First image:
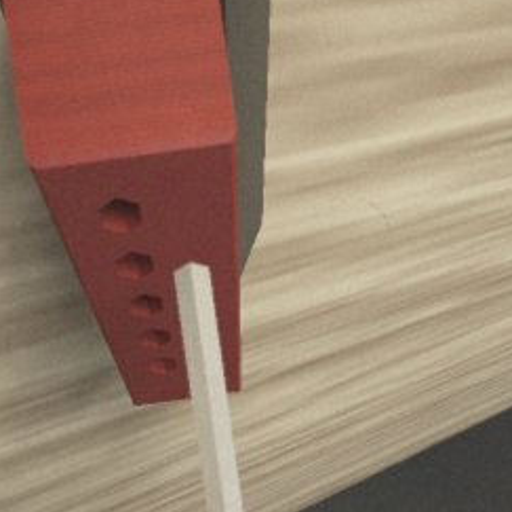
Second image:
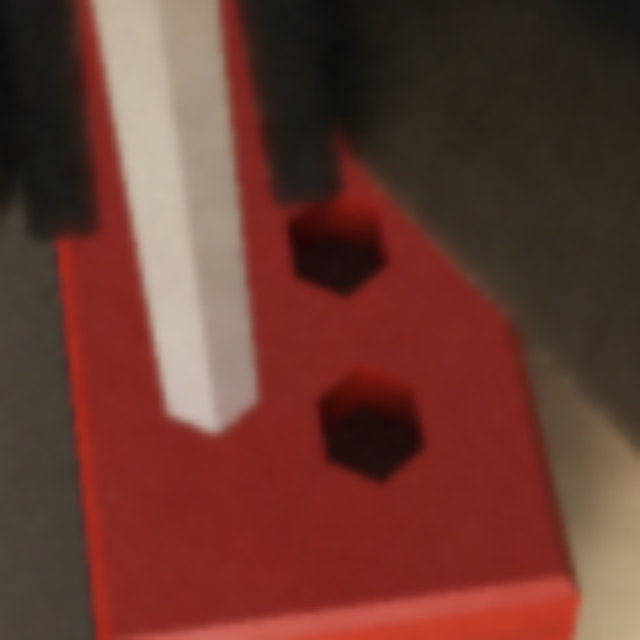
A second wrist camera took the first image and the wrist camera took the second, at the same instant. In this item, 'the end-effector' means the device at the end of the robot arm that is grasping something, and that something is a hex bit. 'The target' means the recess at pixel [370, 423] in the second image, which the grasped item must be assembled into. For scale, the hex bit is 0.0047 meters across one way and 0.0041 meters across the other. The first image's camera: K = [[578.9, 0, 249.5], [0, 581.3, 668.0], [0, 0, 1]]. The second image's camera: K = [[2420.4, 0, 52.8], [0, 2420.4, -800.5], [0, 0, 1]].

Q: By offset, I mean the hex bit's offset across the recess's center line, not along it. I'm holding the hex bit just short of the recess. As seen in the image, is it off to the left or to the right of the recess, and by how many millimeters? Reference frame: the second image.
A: To the left, 7 mm
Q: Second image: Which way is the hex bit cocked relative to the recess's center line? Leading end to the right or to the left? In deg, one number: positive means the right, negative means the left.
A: 0
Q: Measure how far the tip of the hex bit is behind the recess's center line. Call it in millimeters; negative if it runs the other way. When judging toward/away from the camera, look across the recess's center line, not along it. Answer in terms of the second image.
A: -1
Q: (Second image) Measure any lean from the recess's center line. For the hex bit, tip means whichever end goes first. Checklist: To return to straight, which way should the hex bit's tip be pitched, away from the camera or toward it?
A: The tip should be pitched 2° toward the camera.
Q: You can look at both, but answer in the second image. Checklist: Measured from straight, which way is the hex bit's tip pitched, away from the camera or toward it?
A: The tip is pitched 2° away from the camera.
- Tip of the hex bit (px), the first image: (191,274)
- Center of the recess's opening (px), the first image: (120,216)
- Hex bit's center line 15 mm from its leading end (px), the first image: (209,398)
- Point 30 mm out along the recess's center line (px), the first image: (157,468)
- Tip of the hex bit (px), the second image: (209,381)
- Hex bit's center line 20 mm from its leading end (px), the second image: (185,211)
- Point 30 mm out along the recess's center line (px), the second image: (364,147)
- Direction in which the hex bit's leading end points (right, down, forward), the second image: [0.09, 0.69, 0.72]
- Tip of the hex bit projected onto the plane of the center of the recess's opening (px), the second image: (218,442)
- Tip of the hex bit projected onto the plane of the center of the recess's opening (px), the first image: (182,208)
